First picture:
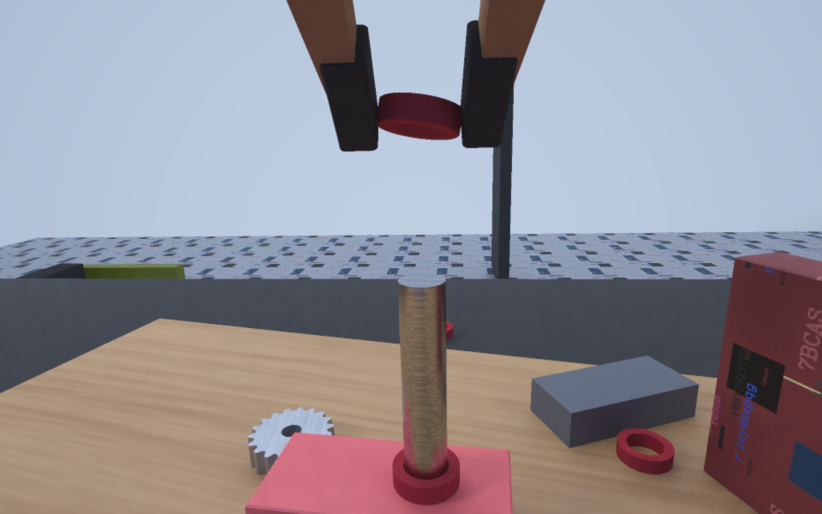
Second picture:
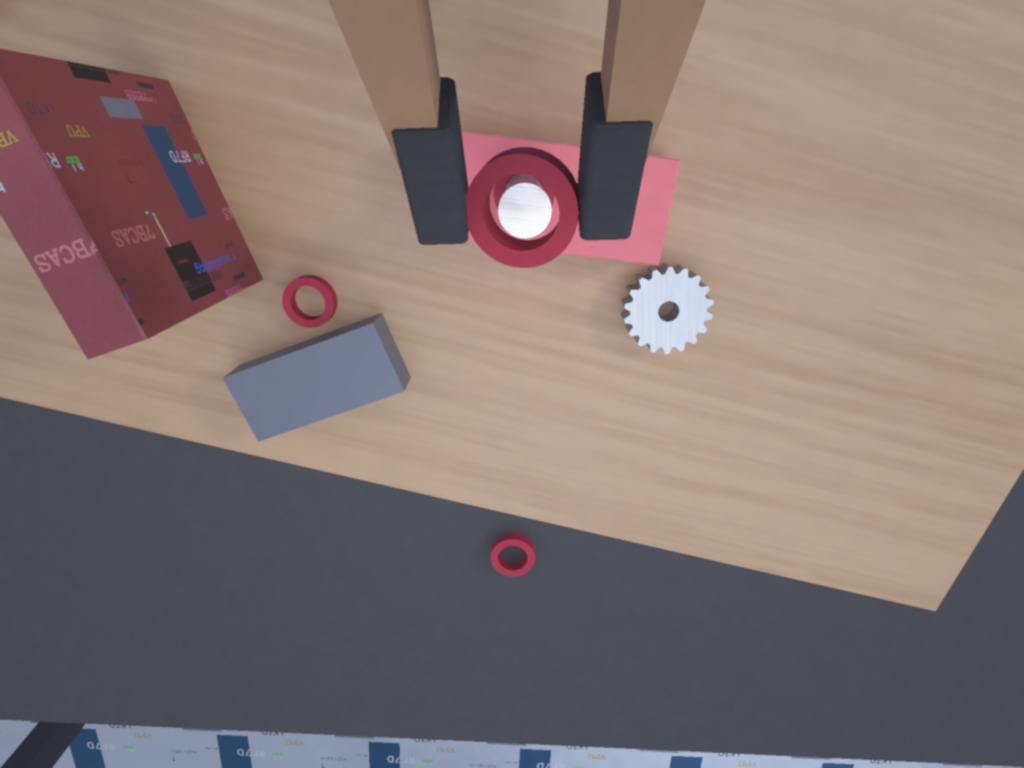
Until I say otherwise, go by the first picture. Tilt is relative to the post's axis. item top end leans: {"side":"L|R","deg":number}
{"side":"R","deg":9}
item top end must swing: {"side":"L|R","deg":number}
{"side":"L","deg":9}
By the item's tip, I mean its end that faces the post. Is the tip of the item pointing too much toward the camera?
Yes
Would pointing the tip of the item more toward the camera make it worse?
Yes
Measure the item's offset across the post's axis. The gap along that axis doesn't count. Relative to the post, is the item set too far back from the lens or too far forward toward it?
Too far forward toward the lens, 4.6 mm.
